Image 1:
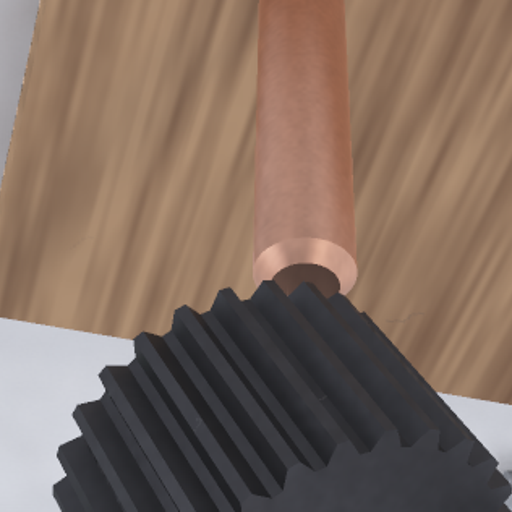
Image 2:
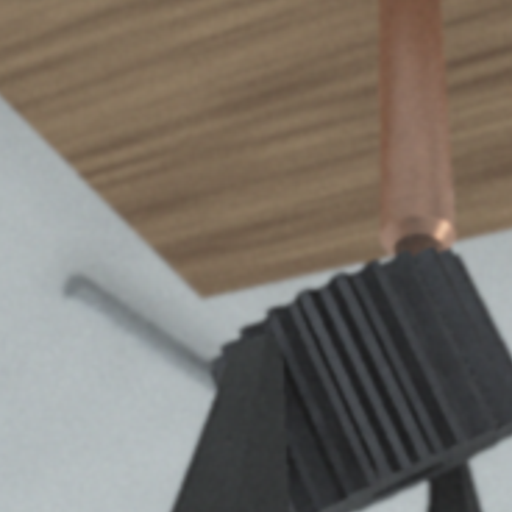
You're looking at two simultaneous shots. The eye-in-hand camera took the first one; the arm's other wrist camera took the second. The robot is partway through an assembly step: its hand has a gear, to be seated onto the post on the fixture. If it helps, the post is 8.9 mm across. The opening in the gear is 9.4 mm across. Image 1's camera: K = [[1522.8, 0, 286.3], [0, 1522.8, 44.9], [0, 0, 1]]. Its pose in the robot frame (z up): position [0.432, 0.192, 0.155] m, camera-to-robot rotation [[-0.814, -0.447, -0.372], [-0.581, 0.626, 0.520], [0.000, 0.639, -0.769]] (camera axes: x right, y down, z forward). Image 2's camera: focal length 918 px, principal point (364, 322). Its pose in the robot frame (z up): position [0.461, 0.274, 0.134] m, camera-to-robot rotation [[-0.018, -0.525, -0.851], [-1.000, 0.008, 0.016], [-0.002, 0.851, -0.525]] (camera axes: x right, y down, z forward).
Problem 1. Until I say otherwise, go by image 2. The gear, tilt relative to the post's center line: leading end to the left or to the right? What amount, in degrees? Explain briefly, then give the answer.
Leading end at (337, 318)
10 mm back along its center line: (376, 400)
If it were straight, that would be at (336, 400)
The difference has a component of 39.2 px to the right
At about 9.47 px/mm, that's 39.2 / 9.47 = 4.1 mm
Its rear end leans asin(4.1 / 10) = 24° that way, so its leading end points to the left
Answer: left, 24 degrees

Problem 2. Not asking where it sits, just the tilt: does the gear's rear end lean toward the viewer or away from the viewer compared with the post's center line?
away

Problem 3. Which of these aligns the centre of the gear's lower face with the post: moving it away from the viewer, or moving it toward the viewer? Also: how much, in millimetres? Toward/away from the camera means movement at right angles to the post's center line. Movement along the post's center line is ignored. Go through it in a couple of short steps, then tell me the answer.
Image 2: leading end at (337, 318), post at (418, 248)
Image 1: leading end at (229, 438), post at (305, 286)
Let g be the gap along the axis, d the offset away from image 2's camera, and s the offset to the right in image 2
s ≈ -9.2 mm
In image 2 it looks 7.3 mm out along the axis: 0.81 g + 0.59 d + 0.03 s = 7.3
In image 1 it looks -6.3 mm across the axis (right is positive): 0.8 d + 0.59 s = -6.3
Solving: g = 10.1 mm, d = -1.1 mm
Answer: away, 1.1 mm
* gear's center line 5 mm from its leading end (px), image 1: (255, 477)
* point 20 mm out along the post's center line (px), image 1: (307, 493)
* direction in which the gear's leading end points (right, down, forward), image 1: [-0.45, -0.41, 0.79]
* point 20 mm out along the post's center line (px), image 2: (423, 402)
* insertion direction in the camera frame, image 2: [0.00, -0.85, 0.52]
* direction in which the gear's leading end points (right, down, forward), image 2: [-0.42, -0.87, 0.25]
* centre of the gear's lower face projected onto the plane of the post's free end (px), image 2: (339, 244)
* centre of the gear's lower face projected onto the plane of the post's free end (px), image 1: (232, 339)

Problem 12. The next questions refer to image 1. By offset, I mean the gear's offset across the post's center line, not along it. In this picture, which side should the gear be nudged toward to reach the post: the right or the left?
It should be nudged toward the right.

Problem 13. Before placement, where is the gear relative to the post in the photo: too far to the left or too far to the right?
It's too far to the left.
